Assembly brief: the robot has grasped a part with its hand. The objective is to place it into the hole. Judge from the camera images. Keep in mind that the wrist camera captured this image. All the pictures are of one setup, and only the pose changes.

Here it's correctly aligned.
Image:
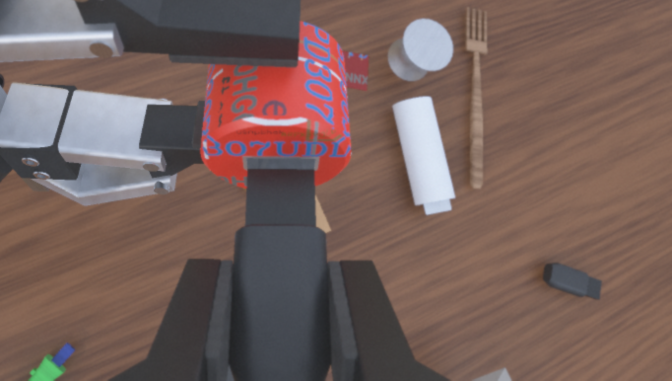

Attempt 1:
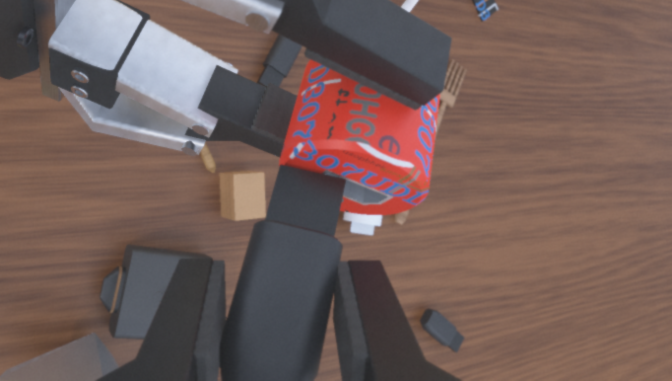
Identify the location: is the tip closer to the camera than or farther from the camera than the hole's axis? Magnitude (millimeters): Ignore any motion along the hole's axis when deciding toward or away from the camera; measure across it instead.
3 mm closer

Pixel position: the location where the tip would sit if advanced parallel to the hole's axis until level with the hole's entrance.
(313, 174)

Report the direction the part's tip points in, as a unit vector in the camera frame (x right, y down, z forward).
[0.24, -0.85, 0.48]

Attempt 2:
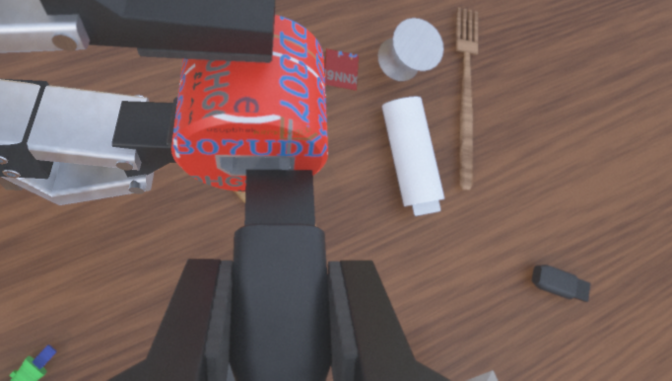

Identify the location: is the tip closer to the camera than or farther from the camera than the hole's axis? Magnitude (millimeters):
4 mm farther

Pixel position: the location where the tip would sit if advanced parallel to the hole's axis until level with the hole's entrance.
(278, 175)

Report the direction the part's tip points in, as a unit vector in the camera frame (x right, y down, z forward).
[-0.01, -0.85, 0.53]

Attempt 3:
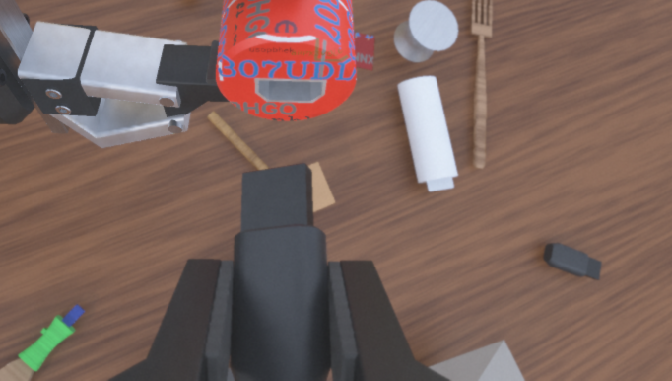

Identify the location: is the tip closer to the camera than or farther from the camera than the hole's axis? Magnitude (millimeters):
0 mm

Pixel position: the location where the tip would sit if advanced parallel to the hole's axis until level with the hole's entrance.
(281, 90)

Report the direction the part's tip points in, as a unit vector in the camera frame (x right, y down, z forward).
[-0.01, -0.90, 0.43]

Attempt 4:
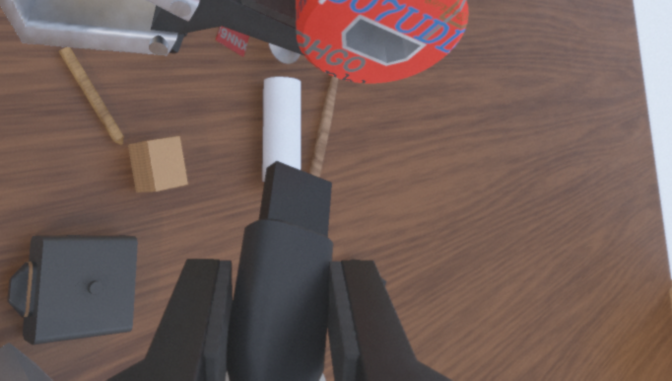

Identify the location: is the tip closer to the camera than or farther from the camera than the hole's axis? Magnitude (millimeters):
22 mm farther

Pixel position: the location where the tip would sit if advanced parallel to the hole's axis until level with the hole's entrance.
(295, 110)

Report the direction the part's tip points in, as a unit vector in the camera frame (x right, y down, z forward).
[0.12, -0.86, 0.50]

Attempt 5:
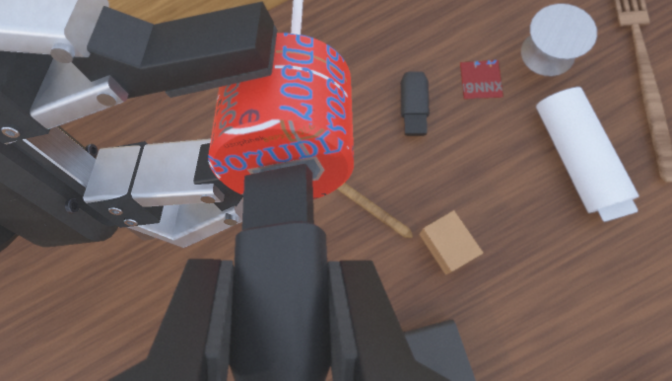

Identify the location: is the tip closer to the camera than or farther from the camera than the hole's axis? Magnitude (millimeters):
3 mm closer

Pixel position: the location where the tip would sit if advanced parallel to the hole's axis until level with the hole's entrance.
(281, 165)

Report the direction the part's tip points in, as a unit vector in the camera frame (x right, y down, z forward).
[0.00, -0.86, 0.51]

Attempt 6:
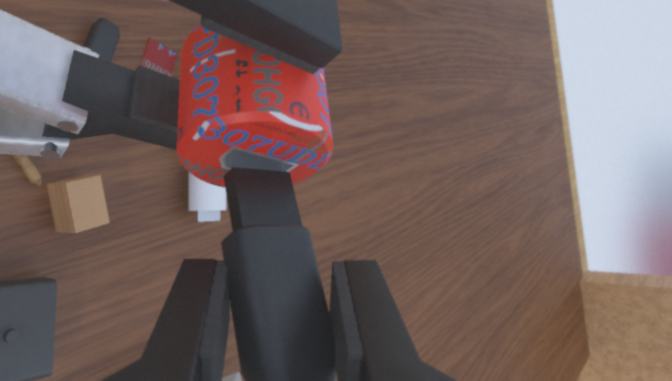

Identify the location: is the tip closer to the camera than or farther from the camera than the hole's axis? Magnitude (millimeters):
3 mm farther

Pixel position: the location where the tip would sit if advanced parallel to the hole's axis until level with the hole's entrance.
(253, 170)

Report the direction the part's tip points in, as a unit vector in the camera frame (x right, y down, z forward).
[-0.20, -0.87, 0.46]

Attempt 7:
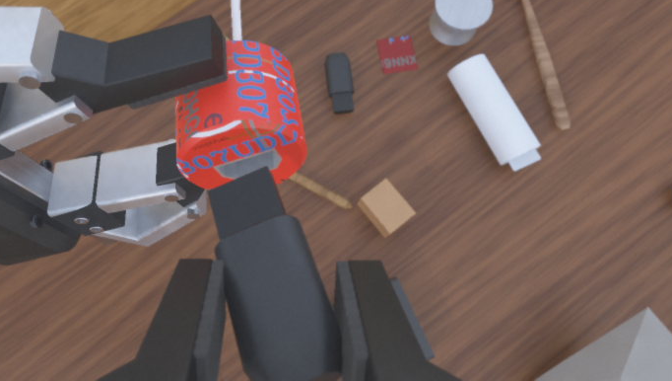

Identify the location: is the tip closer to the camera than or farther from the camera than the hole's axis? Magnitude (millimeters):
11 mm closer

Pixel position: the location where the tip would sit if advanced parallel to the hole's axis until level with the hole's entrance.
(237, 142)

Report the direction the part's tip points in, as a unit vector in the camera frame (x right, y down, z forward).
[-0.29, -0.75, 0.59]
